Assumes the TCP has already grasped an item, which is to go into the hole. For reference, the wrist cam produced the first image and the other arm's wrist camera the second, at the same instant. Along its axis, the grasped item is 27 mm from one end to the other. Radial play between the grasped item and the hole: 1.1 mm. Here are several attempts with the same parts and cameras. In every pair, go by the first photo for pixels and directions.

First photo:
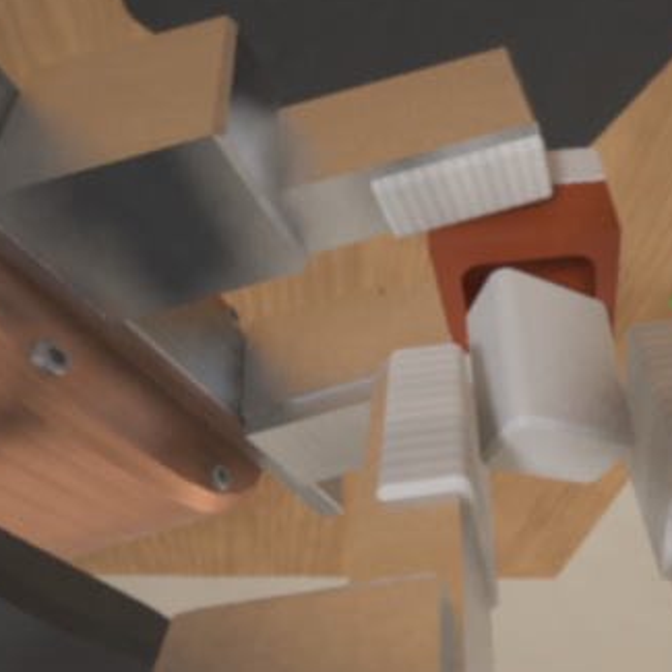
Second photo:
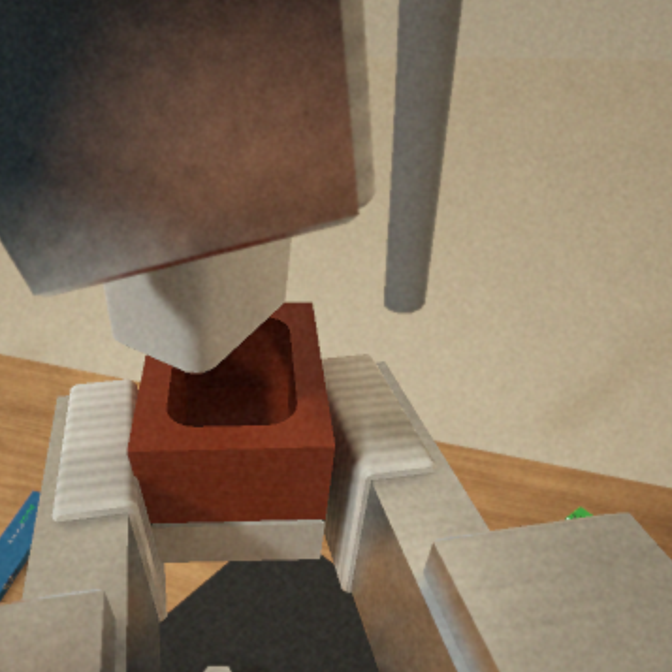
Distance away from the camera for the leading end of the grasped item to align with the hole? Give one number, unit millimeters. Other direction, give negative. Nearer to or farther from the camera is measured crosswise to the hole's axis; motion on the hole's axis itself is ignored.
3.1
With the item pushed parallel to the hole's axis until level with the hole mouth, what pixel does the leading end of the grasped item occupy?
(531, 283)

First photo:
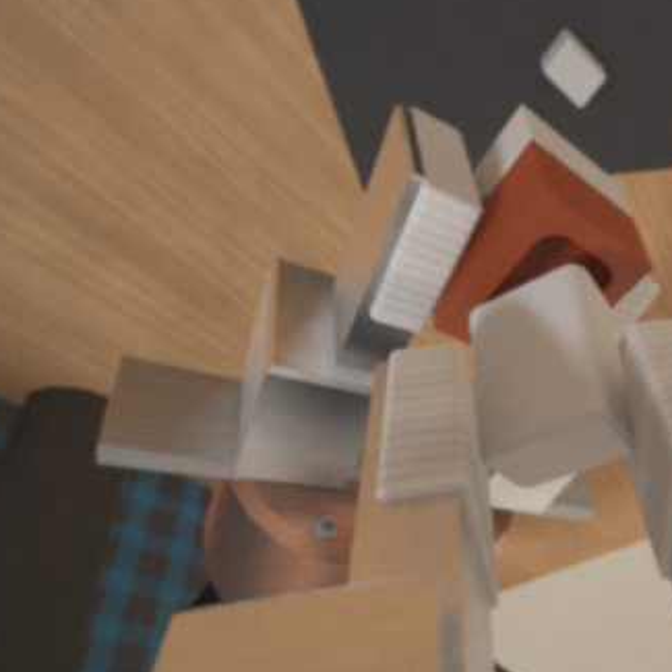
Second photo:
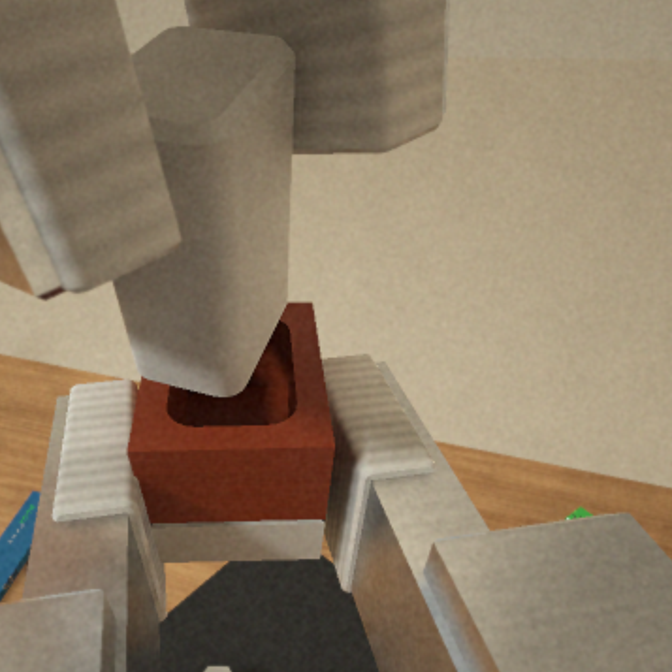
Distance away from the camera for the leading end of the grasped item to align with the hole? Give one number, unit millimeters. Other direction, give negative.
1.7
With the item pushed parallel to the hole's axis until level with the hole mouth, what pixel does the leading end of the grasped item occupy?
(536, 292)
